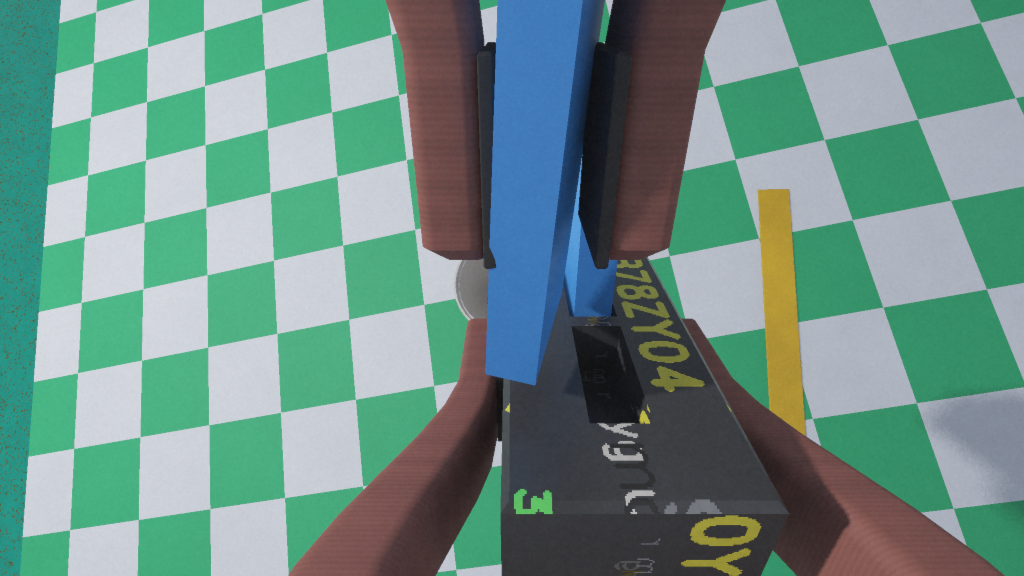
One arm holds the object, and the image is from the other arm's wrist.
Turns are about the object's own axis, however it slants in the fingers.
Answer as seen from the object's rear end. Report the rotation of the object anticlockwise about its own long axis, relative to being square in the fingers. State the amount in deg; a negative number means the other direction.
-14.4
